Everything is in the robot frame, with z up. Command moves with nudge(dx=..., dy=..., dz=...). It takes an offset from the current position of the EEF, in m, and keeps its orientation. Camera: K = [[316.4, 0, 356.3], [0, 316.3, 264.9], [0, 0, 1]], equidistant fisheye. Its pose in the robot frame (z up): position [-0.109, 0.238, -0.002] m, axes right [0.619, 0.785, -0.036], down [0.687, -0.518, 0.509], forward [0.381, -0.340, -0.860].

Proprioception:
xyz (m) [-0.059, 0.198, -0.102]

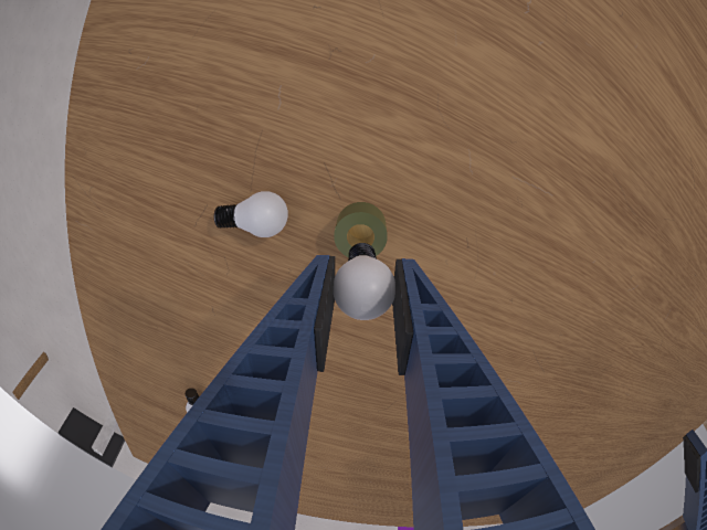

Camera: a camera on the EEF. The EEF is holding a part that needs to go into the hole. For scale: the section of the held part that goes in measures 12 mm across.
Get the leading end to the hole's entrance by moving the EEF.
nudge(dx=-0.001, dy=-0.001, dz=-0.017)

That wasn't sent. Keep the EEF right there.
nudge(dx=0.000, dy=0.000, dz=0.000)
